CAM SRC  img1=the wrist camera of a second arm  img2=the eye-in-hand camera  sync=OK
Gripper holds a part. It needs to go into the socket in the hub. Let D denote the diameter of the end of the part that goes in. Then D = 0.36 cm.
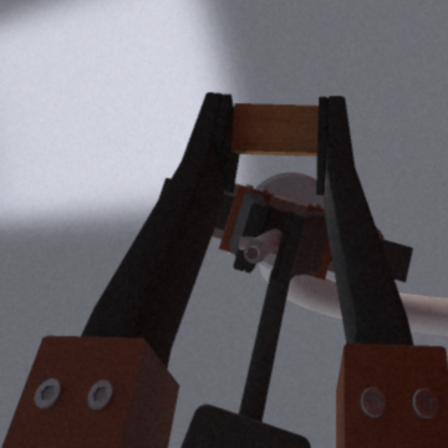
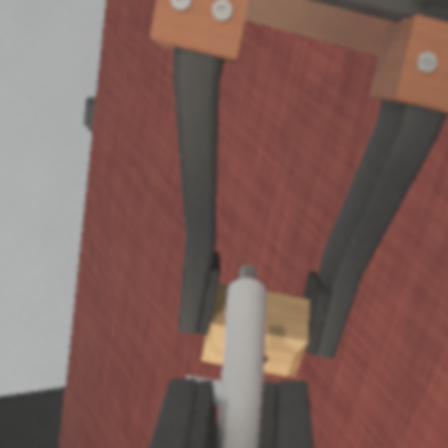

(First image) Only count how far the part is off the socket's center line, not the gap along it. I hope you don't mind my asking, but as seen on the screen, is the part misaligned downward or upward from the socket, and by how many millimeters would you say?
Downward, 33 mm
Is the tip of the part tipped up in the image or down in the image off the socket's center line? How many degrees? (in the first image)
1° up
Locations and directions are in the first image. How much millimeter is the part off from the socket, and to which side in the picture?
9 mm to the left
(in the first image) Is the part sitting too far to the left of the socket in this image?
Yes
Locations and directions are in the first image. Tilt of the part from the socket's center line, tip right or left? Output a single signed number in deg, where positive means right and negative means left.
-2
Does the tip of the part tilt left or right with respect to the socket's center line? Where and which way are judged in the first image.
left
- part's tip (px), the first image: (252, 253)
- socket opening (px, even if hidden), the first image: (284, 135)
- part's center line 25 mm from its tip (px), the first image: (264, 245)
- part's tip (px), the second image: (248, 271)
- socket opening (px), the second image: (259, 359)
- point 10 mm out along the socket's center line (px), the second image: (257, 393)
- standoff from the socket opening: 9 mm
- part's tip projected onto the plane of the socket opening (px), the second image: (251, 239)
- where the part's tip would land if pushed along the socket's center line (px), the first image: (247, 257)
